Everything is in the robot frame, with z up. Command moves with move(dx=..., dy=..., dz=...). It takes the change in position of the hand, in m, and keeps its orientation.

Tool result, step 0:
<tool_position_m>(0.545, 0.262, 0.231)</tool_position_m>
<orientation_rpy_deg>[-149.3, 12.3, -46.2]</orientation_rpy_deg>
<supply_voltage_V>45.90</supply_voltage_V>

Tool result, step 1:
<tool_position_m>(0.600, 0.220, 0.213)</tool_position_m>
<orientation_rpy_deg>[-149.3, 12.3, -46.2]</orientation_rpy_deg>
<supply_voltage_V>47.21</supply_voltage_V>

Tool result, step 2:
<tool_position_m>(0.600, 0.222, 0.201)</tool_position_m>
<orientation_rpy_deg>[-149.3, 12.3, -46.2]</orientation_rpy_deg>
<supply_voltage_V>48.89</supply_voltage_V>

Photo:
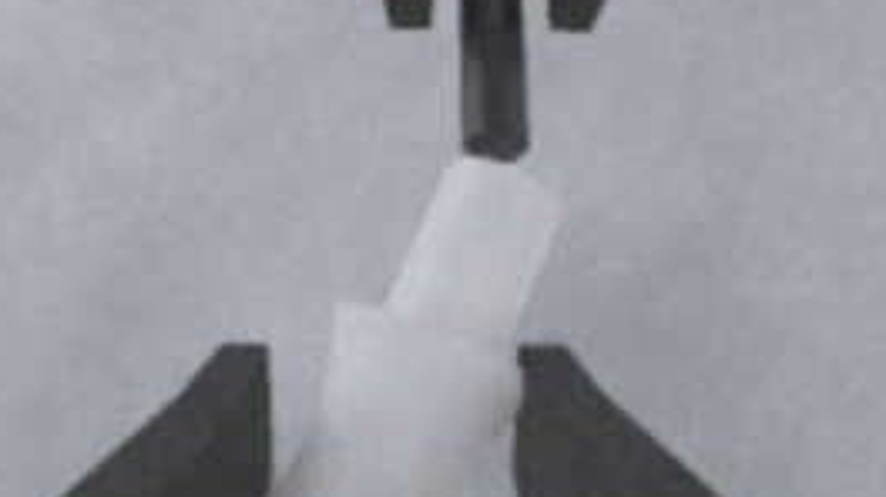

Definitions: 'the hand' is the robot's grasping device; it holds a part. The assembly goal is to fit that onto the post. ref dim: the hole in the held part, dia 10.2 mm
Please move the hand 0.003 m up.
move(dx=0.000, dy=0.000, dz=0.003)
